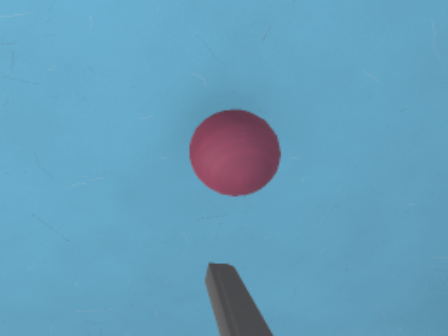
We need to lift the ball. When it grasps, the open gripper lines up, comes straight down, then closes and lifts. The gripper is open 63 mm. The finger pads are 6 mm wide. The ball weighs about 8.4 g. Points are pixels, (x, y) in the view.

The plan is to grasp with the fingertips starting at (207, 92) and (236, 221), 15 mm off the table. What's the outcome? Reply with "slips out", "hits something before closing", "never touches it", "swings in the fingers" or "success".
success
